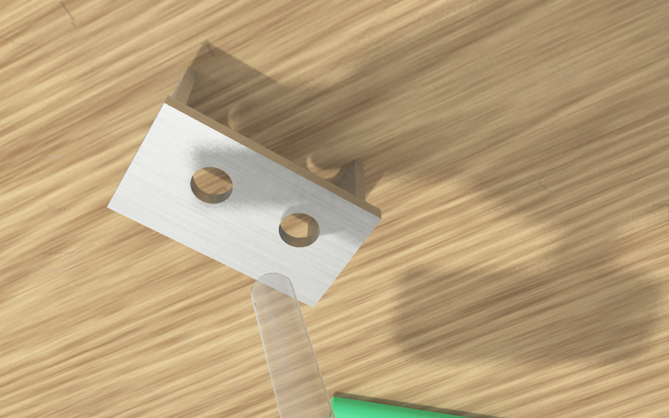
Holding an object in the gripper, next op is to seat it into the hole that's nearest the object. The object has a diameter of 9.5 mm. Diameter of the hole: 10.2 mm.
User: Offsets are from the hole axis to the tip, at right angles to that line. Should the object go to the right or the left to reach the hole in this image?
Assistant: The right
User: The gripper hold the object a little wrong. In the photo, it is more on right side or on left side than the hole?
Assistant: Left side
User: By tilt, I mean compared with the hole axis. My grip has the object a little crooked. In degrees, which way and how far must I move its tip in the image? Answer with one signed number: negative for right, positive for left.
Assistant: -13°
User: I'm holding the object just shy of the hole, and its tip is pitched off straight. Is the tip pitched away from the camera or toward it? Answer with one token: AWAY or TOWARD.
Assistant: AWAY
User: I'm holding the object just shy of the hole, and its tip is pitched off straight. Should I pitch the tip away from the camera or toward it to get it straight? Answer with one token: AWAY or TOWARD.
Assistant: TOWARD
